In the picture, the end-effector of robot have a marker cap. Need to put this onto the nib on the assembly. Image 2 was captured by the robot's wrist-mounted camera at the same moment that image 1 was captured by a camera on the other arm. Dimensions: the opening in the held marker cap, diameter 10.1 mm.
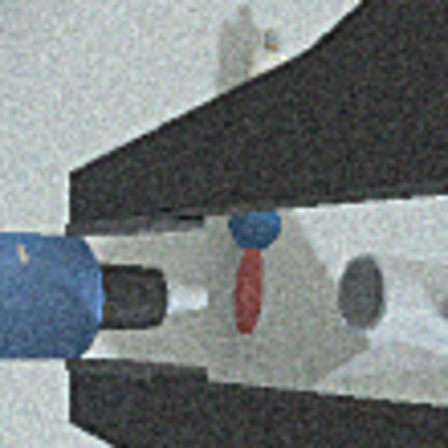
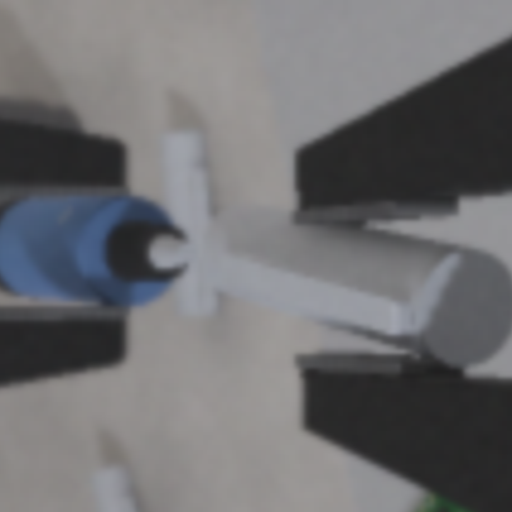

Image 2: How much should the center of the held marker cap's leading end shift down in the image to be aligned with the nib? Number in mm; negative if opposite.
1

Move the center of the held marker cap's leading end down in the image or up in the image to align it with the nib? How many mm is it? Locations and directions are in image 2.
1 mm down

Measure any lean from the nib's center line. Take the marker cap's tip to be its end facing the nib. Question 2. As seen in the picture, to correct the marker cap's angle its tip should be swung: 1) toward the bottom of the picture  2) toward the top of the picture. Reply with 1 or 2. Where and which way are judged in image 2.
1

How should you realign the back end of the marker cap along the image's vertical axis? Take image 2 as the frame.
Tilt it up

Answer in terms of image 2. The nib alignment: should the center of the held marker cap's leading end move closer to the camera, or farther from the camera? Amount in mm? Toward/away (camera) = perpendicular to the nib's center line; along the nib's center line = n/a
4 mm farther

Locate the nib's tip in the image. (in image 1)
(202, 297)

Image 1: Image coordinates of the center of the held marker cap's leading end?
(360, 293)

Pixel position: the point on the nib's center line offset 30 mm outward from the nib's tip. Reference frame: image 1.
(385, 299)

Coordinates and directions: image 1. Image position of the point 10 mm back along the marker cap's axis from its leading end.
(419, 301)

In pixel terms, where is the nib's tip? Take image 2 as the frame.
(188, 253)

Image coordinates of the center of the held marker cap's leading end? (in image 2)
(242, 249)

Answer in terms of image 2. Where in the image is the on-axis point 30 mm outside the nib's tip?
(296, 256)

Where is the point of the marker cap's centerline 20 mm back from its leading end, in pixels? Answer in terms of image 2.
(327, 271)

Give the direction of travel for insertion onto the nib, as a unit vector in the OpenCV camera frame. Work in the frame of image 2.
[-0.39, 0.05, 0.92]

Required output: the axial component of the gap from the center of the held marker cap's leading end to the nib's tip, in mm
23

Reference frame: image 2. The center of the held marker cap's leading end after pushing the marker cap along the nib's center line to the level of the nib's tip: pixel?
(163, 247)

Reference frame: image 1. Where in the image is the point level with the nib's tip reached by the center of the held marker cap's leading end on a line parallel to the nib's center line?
(216, 291)

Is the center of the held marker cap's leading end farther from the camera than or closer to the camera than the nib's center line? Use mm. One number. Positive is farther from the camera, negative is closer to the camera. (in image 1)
-4

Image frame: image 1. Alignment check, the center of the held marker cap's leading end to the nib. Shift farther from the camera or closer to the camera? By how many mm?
4 mm farther
